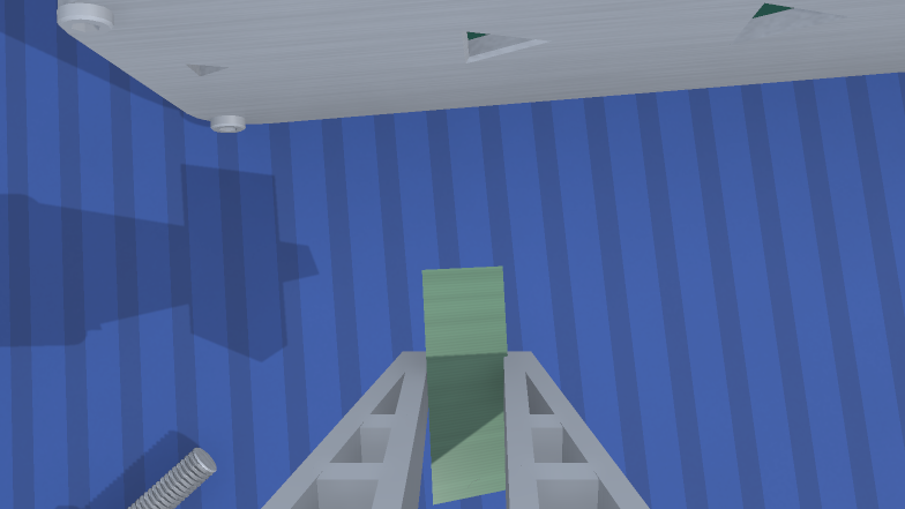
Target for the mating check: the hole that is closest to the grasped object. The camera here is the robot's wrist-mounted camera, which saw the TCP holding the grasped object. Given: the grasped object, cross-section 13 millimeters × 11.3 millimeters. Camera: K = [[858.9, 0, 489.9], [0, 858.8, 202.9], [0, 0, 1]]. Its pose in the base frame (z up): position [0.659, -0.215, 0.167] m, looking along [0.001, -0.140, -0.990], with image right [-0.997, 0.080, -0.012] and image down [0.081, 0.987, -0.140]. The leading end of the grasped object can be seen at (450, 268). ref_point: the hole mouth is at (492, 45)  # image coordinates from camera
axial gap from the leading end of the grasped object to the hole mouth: 34.4 mm
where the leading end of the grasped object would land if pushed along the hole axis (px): (434, 40)
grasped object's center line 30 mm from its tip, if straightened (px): (466, 482)
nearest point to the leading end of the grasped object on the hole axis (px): (511, 266)
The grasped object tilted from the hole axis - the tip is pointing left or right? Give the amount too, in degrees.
right, 1°
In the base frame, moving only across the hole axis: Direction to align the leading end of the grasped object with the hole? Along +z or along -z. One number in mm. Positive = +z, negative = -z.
-4.6
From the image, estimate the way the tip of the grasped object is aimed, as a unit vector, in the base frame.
[-0.03, -1.00, 0.06]
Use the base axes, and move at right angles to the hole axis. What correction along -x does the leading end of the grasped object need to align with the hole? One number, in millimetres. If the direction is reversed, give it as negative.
8.8
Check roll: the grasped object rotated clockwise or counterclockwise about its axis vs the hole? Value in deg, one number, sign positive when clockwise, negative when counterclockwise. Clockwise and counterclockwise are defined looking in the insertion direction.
1
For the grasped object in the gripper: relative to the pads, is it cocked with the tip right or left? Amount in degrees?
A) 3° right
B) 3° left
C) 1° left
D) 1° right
B
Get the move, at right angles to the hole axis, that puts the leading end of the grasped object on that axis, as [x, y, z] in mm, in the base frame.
[-8.8, 0.0, -4.6]
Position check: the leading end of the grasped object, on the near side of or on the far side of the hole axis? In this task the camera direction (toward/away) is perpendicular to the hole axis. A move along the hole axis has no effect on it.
near side
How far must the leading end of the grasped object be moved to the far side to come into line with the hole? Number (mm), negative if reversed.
4.5
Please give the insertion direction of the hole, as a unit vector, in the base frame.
[0.00, -1.00, 0.00]
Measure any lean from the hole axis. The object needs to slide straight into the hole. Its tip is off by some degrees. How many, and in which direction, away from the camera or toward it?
3 degrees, toward the camera.
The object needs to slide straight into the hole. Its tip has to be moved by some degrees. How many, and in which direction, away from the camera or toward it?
3 degrees, away from the camera.
